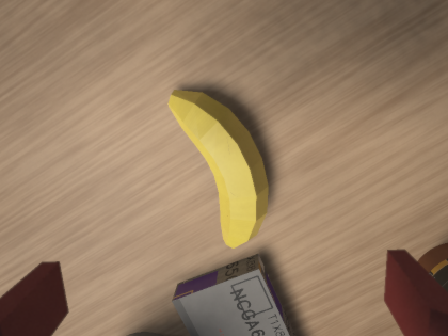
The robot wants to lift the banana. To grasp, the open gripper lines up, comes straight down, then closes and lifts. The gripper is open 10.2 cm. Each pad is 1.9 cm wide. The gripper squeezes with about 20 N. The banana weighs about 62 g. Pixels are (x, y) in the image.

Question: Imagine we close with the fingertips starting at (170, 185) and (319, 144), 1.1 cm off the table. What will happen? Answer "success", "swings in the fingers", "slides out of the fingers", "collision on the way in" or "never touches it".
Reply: success
